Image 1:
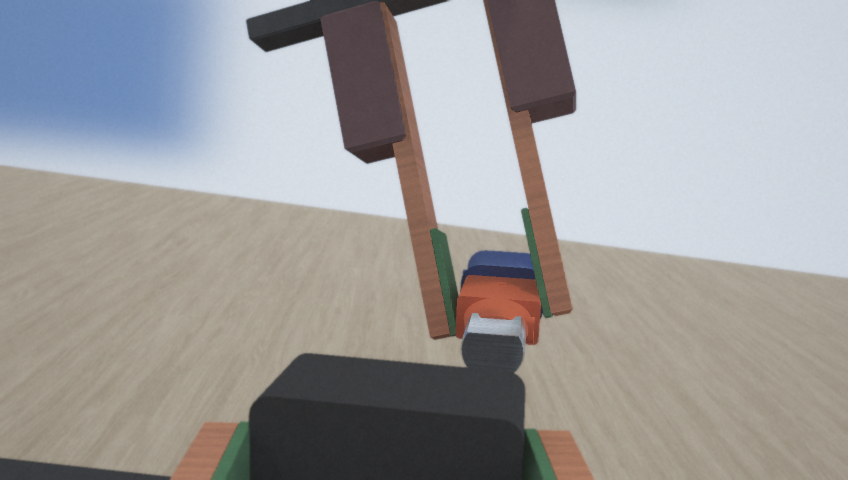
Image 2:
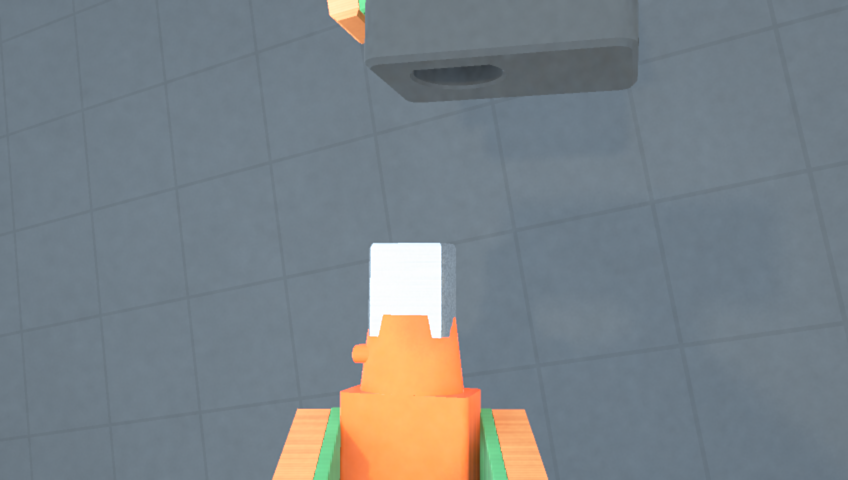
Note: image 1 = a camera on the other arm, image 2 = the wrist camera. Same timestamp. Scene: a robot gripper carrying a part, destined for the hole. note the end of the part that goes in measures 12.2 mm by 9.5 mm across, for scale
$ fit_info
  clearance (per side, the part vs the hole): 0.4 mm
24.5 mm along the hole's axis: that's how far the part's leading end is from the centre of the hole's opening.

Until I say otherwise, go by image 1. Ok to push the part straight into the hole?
No. Shift the part 5.1 mm left and 3.9 mm away from the camera. Then push it straight in.
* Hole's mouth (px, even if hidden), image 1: (446, 417)
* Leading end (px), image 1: (492, 351)
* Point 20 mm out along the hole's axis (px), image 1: (458, 372)
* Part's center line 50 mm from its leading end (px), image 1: (503, 286)
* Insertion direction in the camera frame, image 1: [-0.14, 0.17, -0.97]
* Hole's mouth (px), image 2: (458, 76)
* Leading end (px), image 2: (412, 244)
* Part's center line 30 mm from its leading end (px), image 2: (411, 462)
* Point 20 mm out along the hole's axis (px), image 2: (457, 213)
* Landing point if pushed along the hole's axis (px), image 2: (414, 73)
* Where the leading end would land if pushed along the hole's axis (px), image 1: (483, 402)
